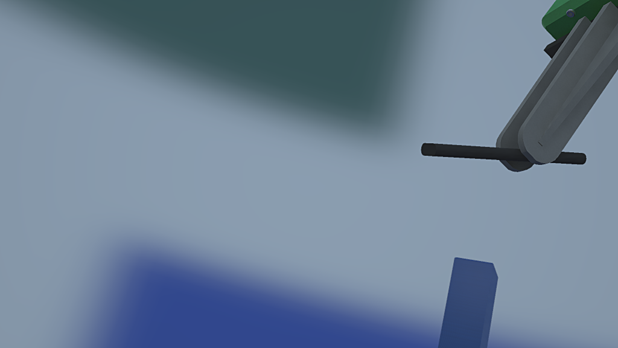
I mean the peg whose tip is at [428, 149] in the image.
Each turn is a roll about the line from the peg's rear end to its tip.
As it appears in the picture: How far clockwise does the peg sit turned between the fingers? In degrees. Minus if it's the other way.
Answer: 15
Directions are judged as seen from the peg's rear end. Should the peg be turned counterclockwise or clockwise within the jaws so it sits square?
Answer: clockwise
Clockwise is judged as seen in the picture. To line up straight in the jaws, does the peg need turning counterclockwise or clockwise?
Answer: counterclockwise
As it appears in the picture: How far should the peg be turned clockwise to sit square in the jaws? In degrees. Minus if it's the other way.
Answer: -15
